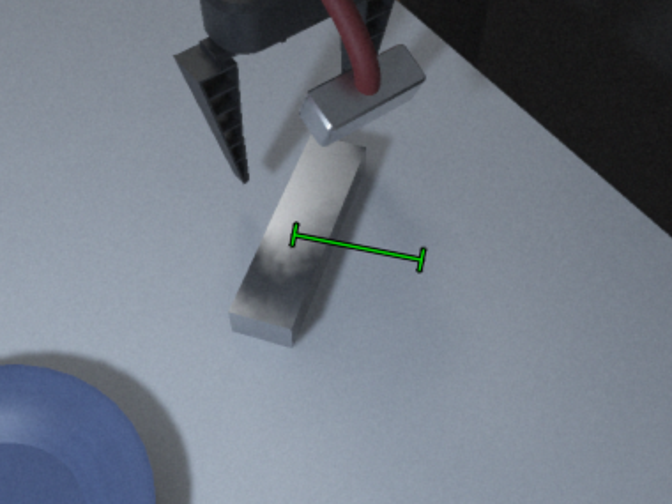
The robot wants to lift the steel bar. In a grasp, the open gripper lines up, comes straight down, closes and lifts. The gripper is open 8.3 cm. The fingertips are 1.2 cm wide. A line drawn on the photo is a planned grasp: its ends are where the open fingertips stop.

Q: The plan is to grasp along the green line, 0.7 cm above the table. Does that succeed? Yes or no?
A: No
